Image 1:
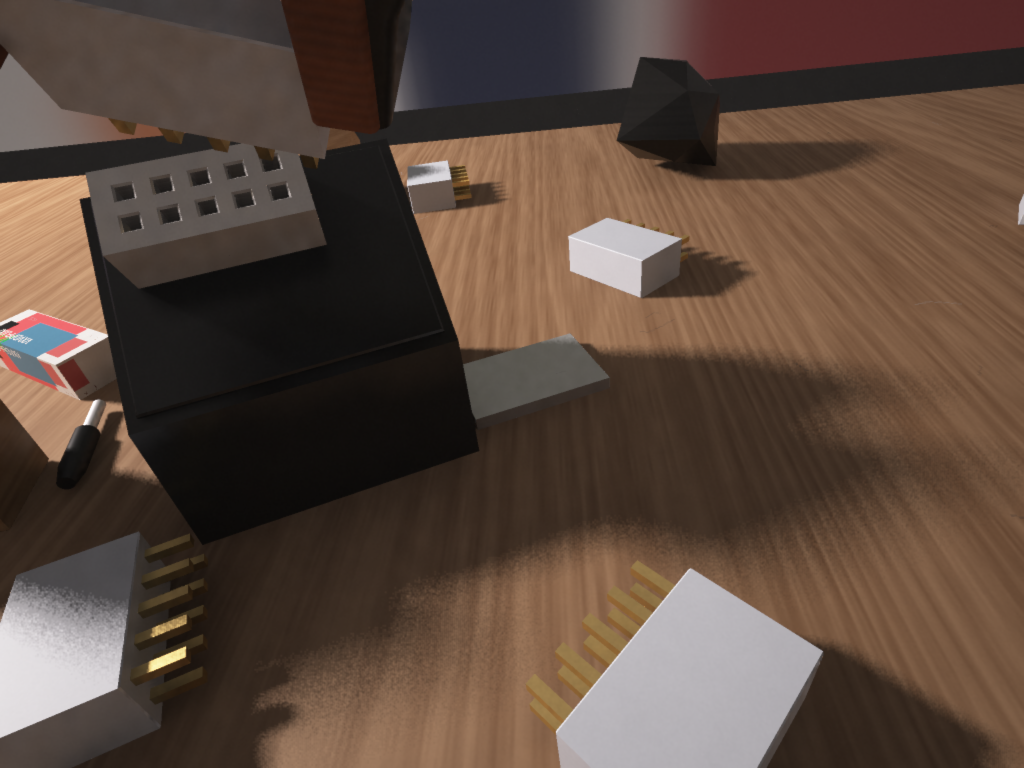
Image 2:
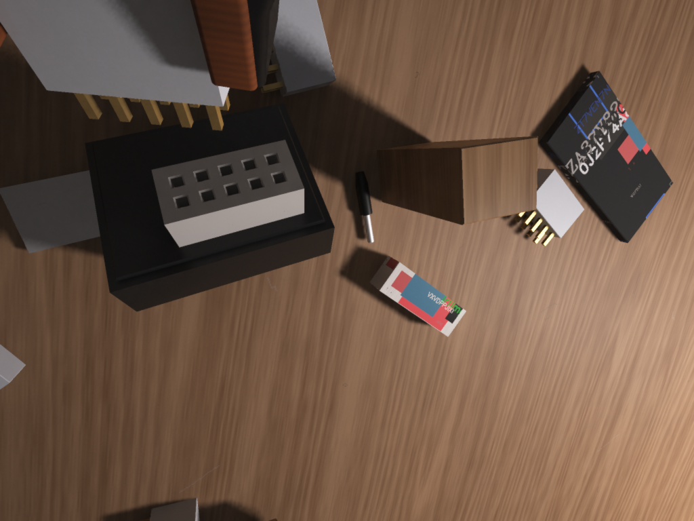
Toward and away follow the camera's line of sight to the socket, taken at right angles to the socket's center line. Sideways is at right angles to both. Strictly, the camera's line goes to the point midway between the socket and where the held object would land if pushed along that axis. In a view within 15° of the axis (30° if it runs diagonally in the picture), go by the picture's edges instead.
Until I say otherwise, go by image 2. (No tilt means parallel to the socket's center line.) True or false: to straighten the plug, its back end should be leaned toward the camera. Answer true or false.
true

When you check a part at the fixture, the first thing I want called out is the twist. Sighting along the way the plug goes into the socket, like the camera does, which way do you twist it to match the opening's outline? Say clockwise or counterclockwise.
counterclockwise

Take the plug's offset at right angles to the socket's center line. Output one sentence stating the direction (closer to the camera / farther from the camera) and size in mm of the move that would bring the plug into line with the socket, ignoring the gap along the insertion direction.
Move it 7.7 mm closer to the camera.

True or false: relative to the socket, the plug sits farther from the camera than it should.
True

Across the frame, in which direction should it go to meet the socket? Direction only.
right

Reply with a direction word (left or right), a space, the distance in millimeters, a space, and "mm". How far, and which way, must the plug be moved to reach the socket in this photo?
right 11.4 mm

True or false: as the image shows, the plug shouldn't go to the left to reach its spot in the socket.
True
